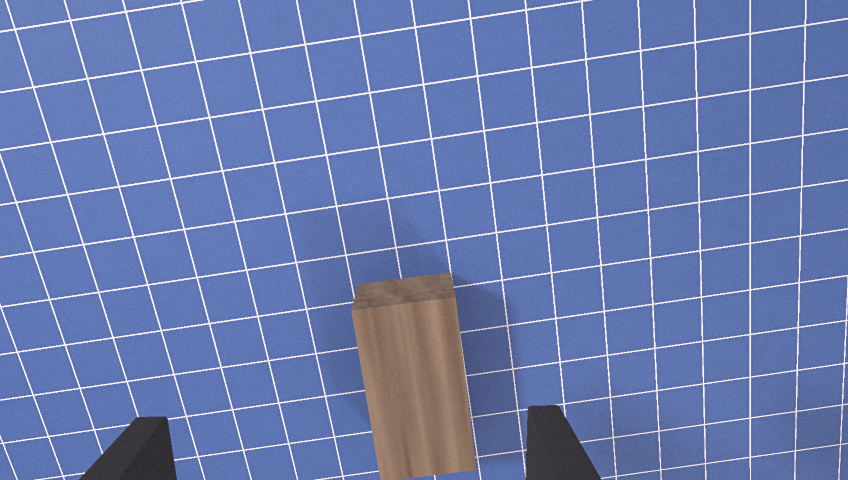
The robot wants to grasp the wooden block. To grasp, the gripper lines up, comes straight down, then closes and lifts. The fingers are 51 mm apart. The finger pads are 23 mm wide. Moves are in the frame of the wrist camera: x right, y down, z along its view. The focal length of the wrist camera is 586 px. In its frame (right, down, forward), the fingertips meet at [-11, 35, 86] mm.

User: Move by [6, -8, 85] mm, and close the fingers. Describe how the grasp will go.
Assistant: It's held firmly, and lifts cleanly.

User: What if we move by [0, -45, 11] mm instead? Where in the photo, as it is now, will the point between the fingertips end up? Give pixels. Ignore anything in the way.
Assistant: [360, 182]
